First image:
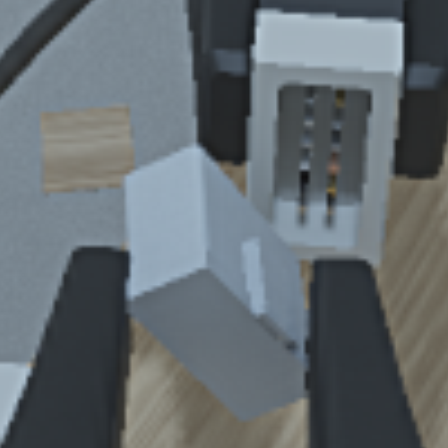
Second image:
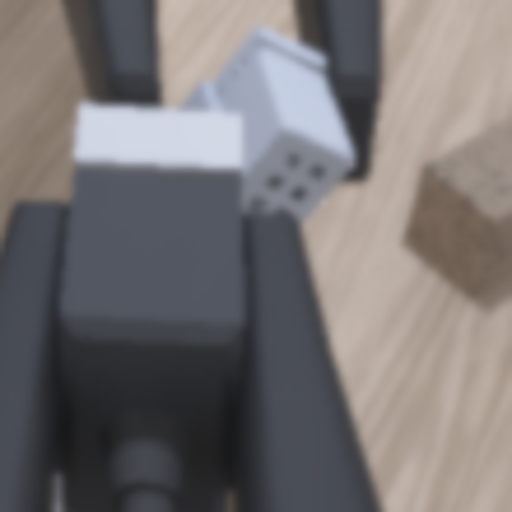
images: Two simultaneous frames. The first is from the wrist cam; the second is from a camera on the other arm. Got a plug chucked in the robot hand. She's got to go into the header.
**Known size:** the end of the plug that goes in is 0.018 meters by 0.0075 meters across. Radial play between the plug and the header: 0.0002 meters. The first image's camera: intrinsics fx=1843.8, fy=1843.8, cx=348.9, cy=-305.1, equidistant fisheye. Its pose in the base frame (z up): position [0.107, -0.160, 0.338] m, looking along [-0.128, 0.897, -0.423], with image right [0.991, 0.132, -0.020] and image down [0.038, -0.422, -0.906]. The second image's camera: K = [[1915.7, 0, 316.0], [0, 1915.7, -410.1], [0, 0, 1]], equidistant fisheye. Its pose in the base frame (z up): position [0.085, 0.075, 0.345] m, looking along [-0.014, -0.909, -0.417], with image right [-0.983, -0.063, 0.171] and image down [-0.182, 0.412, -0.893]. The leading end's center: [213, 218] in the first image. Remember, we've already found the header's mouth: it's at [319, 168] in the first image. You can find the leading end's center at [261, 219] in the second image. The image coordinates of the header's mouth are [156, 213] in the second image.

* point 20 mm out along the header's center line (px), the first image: [307, 333]
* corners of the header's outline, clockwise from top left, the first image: [278, 82], [373, 89], [357, 249], [269, 242]
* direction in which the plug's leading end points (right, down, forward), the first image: [-0.12, -0.52, 0.84]
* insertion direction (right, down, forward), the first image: [0.03, -0.44, 0.90]
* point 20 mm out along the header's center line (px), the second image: [163, 60]
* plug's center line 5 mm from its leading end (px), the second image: [250, 184]
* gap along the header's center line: 4 mm
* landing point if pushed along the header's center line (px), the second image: [261, 249]
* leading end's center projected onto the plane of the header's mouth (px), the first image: [217, 190]
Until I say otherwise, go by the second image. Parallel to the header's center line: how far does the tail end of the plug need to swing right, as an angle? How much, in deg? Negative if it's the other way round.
9.7
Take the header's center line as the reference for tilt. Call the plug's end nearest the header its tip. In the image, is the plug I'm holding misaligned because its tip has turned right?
Yes
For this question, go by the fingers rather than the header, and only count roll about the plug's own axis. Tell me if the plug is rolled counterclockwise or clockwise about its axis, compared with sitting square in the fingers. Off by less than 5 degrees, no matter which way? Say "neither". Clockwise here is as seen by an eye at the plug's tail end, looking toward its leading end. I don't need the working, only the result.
counterclockwise
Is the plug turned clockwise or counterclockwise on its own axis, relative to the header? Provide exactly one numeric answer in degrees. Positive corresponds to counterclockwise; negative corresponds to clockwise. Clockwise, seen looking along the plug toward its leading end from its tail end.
31.7
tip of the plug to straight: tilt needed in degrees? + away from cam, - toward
+4.9°
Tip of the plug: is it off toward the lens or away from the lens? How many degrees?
Toward the lens, 4.9°
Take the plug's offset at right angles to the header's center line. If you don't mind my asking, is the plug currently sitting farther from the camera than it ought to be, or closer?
farther
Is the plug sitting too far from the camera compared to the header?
Yes
